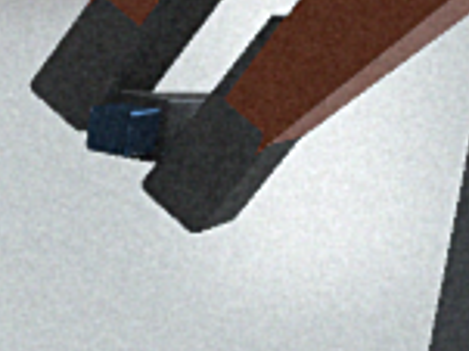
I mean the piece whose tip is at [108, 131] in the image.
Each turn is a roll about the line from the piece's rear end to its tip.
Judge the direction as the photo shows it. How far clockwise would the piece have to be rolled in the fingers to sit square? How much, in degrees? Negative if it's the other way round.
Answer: 30
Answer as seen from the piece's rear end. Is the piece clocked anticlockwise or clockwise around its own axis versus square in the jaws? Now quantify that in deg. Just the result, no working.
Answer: clockwise, 30°
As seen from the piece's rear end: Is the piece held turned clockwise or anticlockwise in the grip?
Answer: clockwise
